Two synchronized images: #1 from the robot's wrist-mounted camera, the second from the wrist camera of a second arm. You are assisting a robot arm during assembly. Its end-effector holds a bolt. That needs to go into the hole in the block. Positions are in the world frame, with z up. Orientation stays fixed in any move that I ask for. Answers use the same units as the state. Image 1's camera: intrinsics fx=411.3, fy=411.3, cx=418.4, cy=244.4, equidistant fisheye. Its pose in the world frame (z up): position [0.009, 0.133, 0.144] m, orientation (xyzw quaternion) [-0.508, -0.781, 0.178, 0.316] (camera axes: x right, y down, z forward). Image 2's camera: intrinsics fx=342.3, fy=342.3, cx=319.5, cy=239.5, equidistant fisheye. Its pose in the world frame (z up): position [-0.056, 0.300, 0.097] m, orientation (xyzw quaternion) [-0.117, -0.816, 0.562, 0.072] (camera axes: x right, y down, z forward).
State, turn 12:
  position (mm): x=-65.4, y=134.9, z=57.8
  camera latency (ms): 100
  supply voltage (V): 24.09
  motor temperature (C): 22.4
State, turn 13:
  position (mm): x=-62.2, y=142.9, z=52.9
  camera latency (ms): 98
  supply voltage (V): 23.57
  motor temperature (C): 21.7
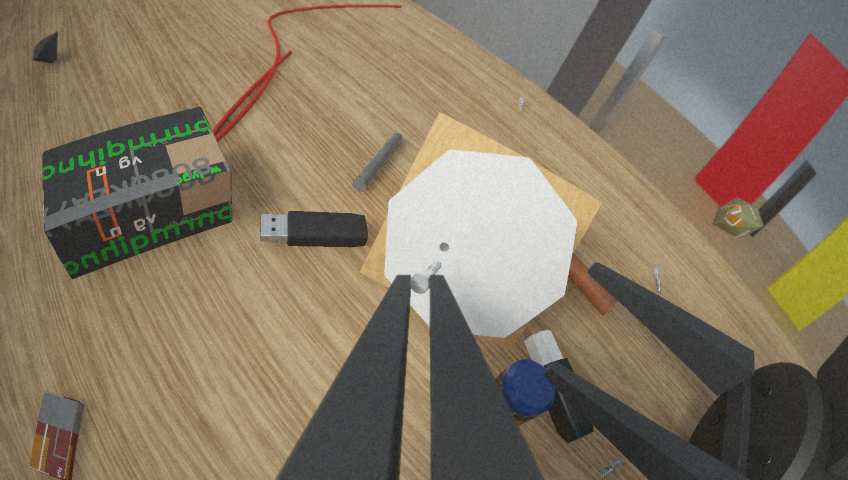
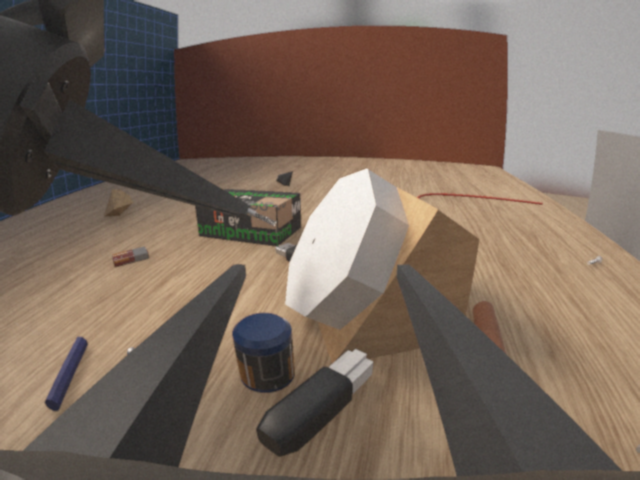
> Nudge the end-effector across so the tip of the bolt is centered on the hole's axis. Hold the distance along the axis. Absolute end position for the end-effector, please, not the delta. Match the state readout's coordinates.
x=-62.6, y=143.3, z=53.6
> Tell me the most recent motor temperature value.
21.7 C
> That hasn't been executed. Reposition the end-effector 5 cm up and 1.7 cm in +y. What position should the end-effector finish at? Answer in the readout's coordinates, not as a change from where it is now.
x=-62.2, y=159.9, z=102.9
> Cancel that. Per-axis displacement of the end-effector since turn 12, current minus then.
x=3.2, y=8.0, z=-4.9
